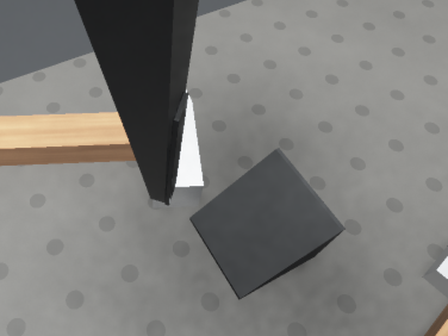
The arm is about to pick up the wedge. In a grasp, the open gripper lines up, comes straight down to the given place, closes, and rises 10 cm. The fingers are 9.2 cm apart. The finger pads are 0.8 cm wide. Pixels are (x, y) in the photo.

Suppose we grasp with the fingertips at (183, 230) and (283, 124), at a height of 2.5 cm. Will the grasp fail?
Yes.
